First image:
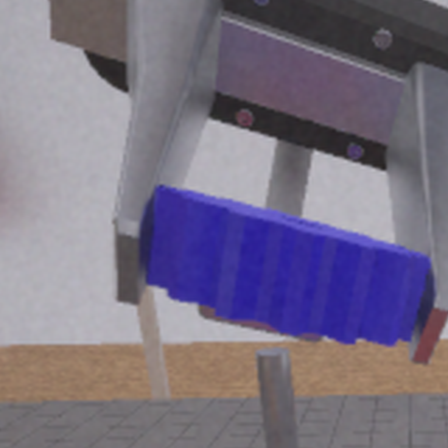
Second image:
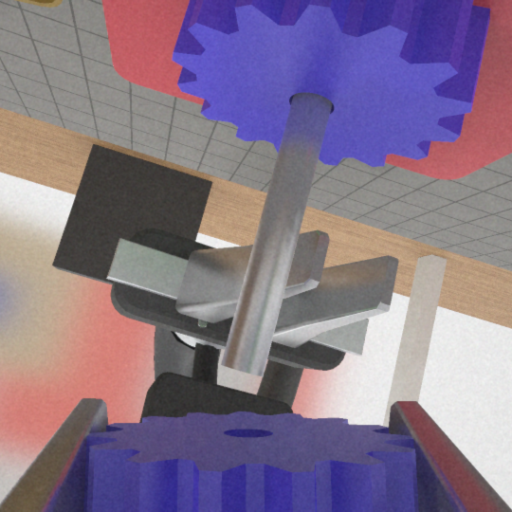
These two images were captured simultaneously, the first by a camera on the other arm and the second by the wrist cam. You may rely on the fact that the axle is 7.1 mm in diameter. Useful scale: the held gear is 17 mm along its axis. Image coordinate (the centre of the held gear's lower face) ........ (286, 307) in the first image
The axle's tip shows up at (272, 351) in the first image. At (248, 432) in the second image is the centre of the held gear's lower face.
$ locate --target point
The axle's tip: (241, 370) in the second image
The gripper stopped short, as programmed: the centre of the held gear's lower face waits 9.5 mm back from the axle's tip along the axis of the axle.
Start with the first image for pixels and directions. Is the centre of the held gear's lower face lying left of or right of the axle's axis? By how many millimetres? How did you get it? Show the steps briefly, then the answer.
Leading end at (286, 307), axle at (272, 351)
Gap along the axis ≈ 9.5 mm
Pushed straight on, it lands at (290, 353)
Its miss has a component of 18.0 px right
Scale that way ≈ 4.96 px/mm
Offset = 18.0 / 4.96 = 3.6 mm
=> Right, 3.6 mm
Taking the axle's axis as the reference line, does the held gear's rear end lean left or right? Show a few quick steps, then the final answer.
Leading end at (286, 307)
10 mm back along its center line: (295, 256)
If it were straight, that would be at (281, 255)
The difference has a component of 13.8 px right
At about 5.25 px/mm, that's 13.8 / 5.25 = 2.6 mm
Its rear end leans asin(2.6 / 10) = 15° that way, so its leading end points left
=> Right
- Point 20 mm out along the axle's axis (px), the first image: (261, 251)
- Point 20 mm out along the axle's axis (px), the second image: (208, 497)
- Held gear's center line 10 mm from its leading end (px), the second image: (248, 497)
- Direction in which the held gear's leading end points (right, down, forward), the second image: [0.00, -0.99, 0.17]
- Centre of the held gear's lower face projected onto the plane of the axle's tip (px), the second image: (262, 376)
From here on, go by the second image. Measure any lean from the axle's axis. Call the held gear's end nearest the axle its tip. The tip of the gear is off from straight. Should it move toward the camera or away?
away
